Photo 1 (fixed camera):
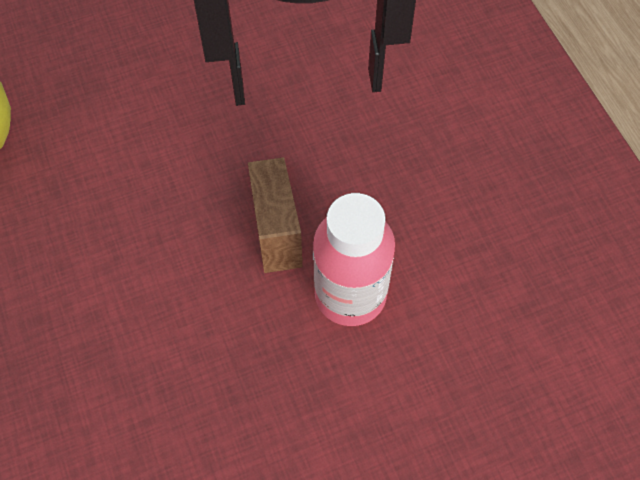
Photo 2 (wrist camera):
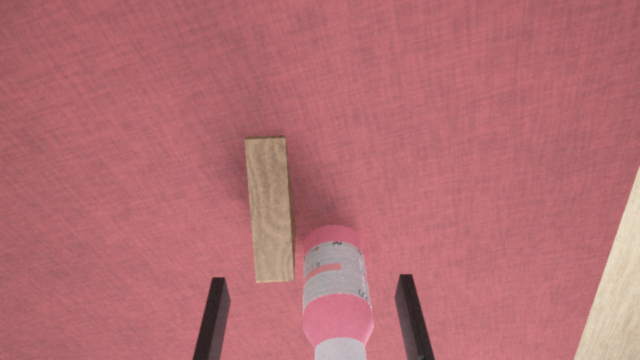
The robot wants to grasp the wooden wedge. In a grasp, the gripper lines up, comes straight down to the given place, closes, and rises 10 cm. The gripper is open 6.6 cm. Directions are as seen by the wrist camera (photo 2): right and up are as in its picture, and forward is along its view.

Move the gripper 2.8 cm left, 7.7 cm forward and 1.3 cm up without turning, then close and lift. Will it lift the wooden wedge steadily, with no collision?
Yes

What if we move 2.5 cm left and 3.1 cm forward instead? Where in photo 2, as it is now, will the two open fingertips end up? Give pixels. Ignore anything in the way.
[192, 269] and [331, 266]

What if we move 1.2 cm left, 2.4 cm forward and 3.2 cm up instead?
[215, 202] and [360, 200]

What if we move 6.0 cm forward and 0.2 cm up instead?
[255, 252] and [374, 251]
